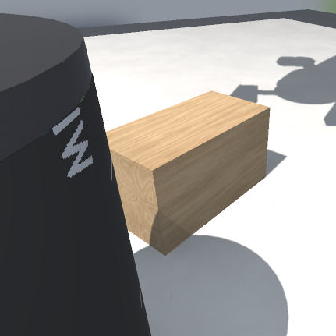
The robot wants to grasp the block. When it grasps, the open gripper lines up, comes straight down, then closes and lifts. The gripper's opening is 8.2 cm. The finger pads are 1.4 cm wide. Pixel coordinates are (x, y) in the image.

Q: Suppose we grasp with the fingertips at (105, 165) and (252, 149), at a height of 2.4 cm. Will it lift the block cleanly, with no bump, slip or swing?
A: No
